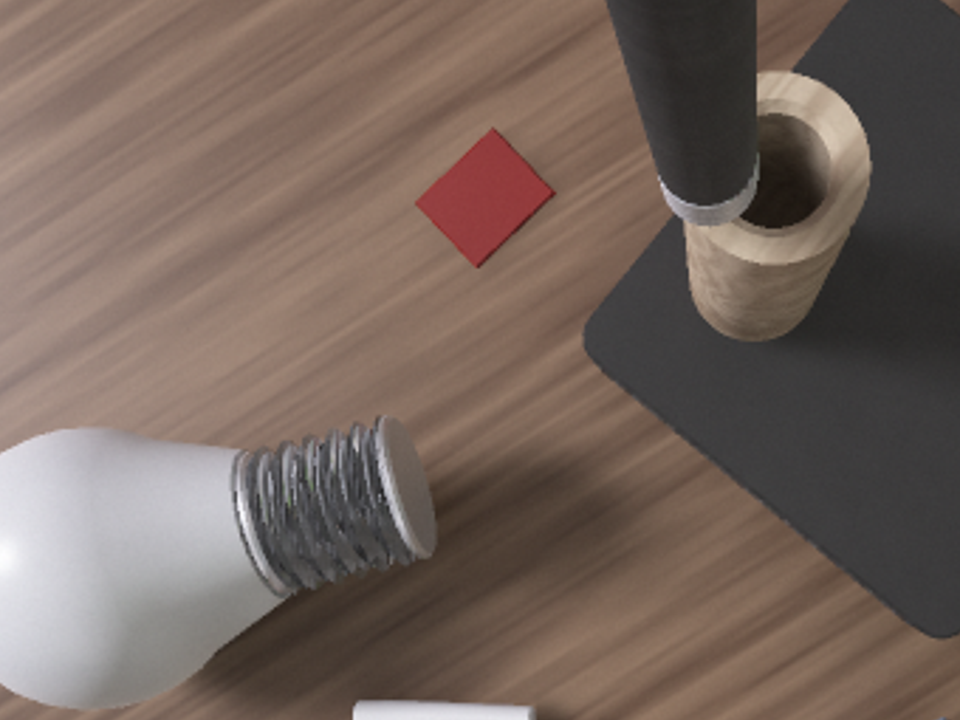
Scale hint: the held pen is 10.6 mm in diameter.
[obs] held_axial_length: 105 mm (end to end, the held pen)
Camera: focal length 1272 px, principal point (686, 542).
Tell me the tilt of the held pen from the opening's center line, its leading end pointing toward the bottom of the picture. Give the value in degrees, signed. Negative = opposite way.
0

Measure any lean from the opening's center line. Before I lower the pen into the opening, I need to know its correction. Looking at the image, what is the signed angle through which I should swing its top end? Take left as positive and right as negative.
-2°

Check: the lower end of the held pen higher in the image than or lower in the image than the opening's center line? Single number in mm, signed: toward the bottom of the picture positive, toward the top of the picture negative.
+3

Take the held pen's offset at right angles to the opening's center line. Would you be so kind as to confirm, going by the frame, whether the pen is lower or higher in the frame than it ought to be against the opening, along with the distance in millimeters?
Lower, 3 mm

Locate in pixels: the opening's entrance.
(774, 168)

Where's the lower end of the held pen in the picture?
(709, 180)

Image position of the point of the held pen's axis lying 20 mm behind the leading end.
(701, 126)

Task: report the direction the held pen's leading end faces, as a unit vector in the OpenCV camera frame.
[0.06, -0.02, 1.00]

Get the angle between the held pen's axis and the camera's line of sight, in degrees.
15

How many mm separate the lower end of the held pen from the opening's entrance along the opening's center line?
Unclear when looking along the axis: roughly 0 to 7 mm. A look from the side would settle it.

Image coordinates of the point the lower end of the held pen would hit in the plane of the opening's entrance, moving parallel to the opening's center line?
(709, 191)
